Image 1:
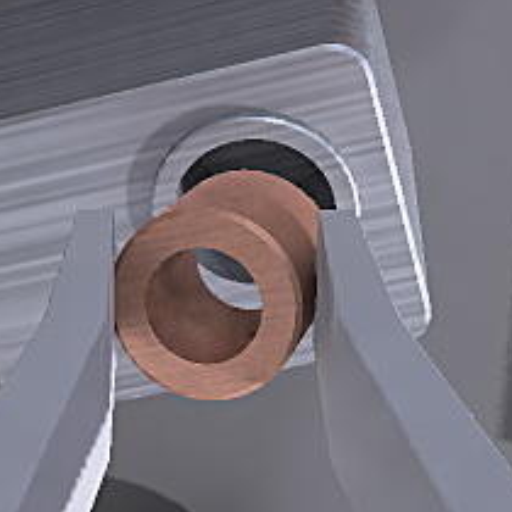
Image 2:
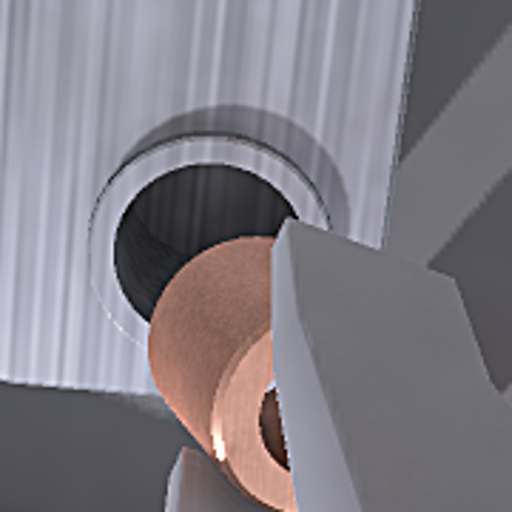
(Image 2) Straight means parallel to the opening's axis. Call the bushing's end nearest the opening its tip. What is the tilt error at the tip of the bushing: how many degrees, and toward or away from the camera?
5° away from the camera
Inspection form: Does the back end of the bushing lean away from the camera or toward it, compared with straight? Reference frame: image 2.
The back end leans 5° toward the camera.
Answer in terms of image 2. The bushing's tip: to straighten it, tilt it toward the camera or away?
Toward, by 5°.
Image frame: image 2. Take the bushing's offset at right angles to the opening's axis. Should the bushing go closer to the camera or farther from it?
Closer
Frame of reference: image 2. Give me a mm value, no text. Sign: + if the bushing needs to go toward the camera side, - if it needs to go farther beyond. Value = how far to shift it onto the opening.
1.4
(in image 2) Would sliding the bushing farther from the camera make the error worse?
Yes
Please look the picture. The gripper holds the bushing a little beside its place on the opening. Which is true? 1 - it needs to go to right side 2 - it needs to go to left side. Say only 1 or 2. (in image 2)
2
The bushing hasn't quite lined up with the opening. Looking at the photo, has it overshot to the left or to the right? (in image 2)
It has overshot to the right.
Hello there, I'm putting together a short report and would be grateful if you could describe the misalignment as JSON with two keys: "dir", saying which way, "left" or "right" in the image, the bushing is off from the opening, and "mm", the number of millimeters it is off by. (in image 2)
{"dir": "right", "mm": 4.1}
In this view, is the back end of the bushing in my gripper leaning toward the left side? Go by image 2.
No
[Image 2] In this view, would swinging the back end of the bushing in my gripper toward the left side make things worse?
No
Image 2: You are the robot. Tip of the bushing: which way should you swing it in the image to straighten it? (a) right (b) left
a
